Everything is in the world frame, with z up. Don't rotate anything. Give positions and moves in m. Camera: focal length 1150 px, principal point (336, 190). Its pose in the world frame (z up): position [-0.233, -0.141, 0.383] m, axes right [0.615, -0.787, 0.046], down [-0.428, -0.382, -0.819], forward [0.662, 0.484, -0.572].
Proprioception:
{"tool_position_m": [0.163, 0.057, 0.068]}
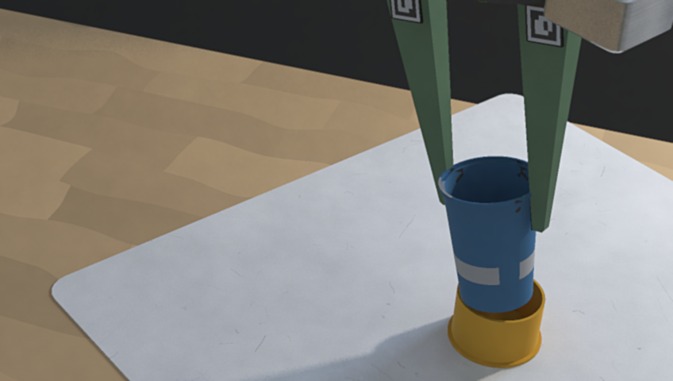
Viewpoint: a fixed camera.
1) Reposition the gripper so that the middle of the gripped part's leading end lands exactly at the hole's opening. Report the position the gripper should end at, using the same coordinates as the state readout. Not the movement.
[0.169, 0.057, 0.063]

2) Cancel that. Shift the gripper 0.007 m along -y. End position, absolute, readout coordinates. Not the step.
[0.163, 0.050, 0.068]
